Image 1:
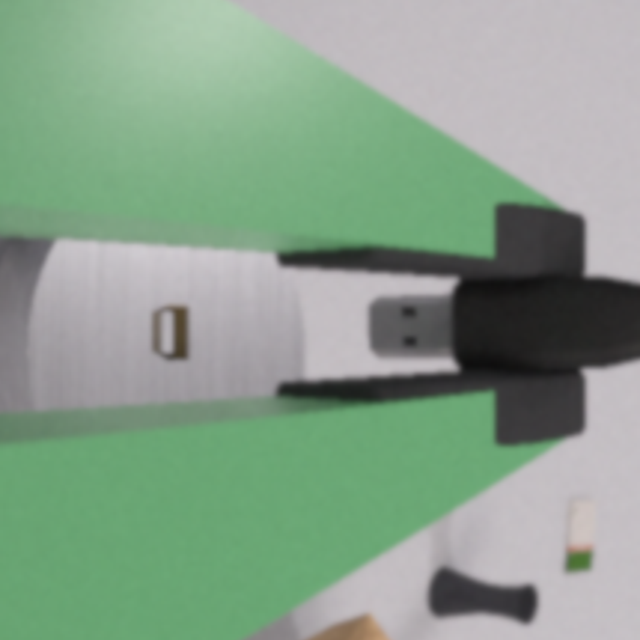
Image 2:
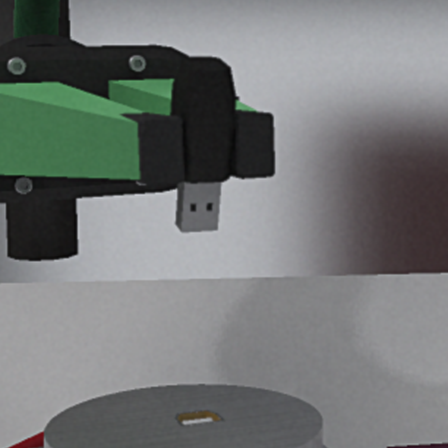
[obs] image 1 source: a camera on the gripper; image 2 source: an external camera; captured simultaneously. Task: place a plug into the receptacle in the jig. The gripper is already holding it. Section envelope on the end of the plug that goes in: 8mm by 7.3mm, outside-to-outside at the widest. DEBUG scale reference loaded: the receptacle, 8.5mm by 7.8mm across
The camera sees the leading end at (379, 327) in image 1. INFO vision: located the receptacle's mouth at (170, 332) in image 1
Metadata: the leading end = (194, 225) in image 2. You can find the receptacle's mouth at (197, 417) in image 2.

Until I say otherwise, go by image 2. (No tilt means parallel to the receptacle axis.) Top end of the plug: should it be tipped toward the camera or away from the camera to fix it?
away
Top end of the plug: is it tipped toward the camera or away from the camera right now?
toward
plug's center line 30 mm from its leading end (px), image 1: (610, 322)
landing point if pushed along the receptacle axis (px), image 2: (196, 416)
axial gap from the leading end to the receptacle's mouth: 42 mm
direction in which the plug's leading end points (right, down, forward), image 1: [-0.97, 0.02, 0.24]
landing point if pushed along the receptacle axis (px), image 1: (167, 332)
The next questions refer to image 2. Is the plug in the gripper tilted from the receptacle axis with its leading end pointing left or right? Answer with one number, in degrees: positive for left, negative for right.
5
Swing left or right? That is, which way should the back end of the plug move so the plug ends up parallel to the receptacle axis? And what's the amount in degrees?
left, 5 deg
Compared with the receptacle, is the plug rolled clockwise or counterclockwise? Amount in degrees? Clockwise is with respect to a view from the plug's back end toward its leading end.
counterclockwise, 2 deg
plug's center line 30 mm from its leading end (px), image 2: (204, 90)
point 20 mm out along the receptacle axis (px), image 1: (260, 330)
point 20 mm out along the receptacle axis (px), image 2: (196, 327)
